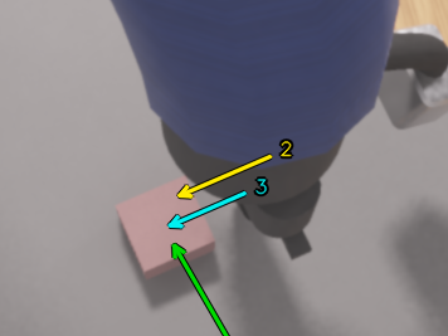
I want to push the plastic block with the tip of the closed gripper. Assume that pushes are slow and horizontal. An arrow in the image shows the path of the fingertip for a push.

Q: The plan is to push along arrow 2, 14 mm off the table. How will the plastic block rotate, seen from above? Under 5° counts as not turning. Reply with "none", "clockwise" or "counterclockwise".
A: counterclockwise
